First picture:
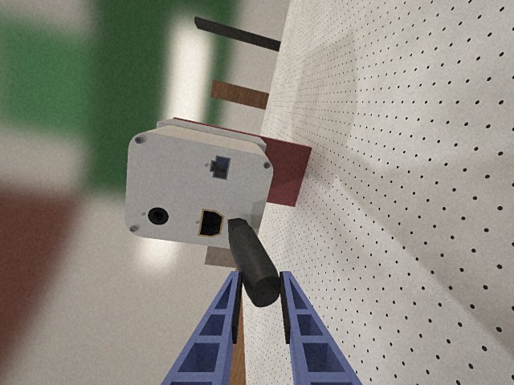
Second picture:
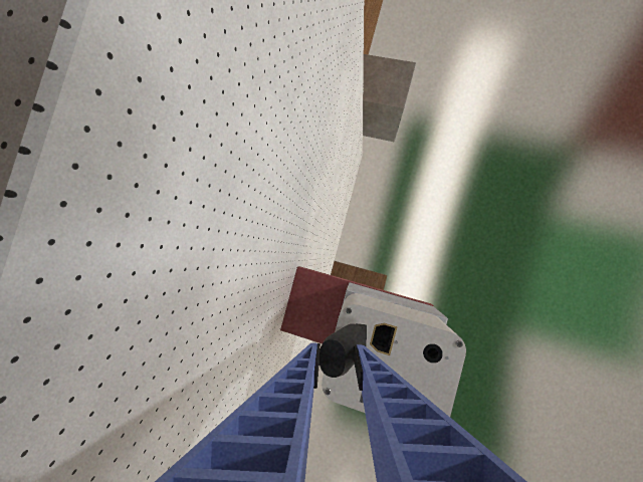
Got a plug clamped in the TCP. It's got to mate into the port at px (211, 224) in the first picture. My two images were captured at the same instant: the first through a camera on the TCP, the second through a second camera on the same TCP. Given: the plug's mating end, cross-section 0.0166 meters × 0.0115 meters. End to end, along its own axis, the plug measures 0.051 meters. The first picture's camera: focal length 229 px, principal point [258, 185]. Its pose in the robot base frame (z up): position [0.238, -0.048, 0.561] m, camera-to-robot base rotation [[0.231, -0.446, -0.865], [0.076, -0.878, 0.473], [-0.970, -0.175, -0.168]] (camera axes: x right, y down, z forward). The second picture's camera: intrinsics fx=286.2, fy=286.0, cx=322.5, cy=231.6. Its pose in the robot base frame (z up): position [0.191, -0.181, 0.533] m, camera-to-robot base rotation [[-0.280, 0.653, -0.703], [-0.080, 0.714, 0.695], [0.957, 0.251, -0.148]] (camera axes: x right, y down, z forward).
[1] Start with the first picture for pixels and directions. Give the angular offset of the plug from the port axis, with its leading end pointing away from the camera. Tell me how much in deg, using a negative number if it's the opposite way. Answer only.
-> -3
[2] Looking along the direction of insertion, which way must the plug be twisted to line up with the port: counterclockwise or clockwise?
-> clockwise
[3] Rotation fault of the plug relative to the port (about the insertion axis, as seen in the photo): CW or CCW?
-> CCW
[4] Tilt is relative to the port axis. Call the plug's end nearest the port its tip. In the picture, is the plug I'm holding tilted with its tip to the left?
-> Yes
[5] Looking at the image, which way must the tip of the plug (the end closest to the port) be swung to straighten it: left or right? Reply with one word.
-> right
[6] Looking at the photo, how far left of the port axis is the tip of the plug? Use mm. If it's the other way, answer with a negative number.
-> -16
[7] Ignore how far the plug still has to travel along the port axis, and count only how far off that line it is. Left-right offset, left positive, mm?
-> -16 mm
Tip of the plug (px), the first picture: [237, 229]
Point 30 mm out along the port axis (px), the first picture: [206, 251]
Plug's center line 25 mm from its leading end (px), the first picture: [249, 254]
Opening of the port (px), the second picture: [382, 337]
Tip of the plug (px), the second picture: [357, 336]
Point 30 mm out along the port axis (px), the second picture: [386, 354]
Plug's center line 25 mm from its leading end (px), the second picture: [346, 345]
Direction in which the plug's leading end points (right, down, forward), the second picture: [0.36, 0.13, 0.92]
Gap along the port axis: 6 mm
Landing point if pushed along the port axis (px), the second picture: [358, 334]
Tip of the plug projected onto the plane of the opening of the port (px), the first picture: [237, 224]
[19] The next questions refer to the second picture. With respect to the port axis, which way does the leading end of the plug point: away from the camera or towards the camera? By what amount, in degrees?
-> 6° away
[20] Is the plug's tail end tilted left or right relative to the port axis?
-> Left
